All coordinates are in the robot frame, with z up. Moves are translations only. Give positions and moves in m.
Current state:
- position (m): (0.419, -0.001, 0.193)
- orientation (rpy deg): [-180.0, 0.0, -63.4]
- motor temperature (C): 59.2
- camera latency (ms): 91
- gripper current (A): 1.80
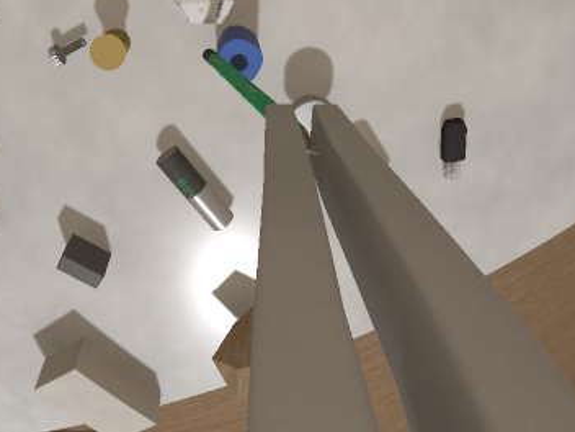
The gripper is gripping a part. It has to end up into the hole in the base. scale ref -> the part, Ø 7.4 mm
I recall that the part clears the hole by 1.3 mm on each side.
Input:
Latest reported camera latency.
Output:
91 ms
